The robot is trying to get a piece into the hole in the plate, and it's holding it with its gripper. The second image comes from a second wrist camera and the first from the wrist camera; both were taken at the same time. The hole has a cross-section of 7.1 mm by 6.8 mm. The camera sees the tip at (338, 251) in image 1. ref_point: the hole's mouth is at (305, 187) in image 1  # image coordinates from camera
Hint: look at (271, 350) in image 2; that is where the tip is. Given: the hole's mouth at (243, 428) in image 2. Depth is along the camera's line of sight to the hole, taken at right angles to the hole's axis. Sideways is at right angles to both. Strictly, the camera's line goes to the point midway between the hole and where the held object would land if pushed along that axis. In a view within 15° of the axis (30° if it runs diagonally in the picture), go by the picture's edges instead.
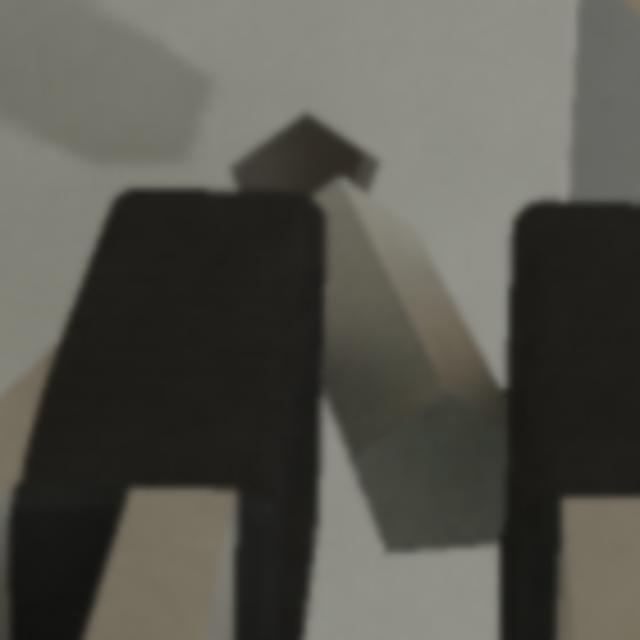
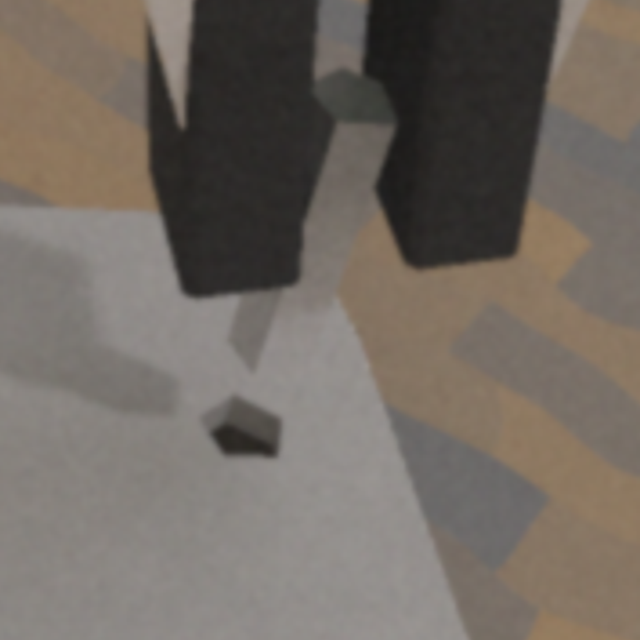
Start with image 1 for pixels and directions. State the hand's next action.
It's lined up and straight, so guide it straight in.
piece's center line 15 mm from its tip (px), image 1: (399, 384)
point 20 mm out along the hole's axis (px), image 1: (380, 346)
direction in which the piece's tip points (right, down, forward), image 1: [-0.30, -0.30, 0.91]
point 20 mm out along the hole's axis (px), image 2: (307, 237)
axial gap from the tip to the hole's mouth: 8.7 mm
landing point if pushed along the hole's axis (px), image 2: (245, 429)
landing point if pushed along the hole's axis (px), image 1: (308, 188)

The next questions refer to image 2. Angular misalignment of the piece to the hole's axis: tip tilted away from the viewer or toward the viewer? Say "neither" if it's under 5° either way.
neither
